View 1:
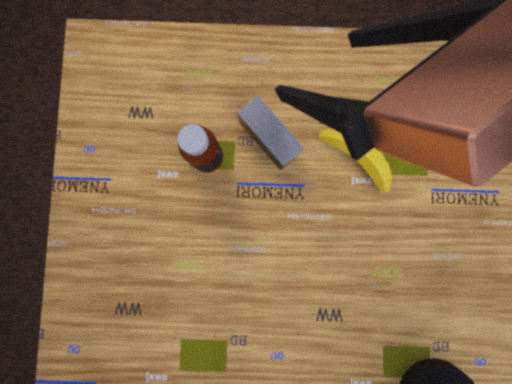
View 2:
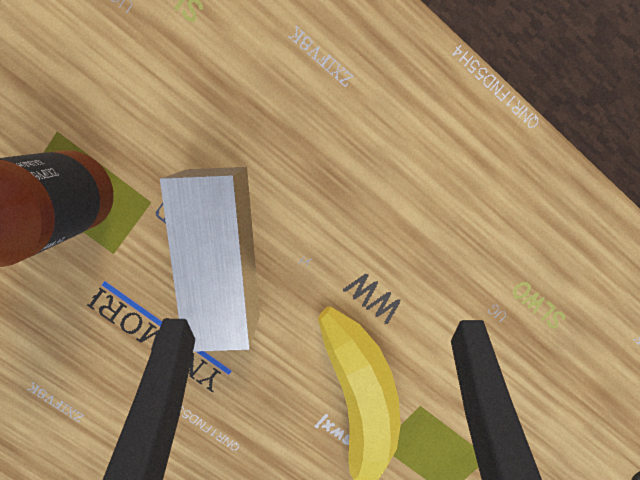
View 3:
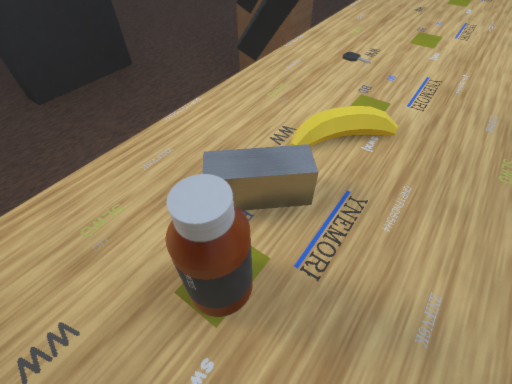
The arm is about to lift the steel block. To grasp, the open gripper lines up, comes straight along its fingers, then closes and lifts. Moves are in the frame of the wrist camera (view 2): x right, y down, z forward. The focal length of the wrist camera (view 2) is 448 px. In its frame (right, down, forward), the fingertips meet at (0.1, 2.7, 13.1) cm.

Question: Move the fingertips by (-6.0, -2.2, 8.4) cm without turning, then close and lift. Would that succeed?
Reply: Yes.

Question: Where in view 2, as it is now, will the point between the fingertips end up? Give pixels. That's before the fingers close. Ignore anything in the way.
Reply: (195, 249)
